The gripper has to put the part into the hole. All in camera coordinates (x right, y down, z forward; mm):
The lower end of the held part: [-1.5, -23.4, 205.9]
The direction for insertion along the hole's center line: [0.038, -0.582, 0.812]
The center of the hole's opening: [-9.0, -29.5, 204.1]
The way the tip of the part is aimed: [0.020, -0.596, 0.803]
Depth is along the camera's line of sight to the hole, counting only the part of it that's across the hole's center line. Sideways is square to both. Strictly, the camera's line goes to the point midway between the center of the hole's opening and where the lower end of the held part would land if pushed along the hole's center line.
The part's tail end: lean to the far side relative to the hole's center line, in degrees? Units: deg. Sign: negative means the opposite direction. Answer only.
+1

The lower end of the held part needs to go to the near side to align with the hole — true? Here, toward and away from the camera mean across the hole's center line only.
yes

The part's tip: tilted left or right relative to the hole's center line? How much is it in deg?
left, 1°

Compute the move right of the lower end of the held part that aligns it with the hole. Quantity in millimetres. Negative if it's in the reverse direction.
-8.2
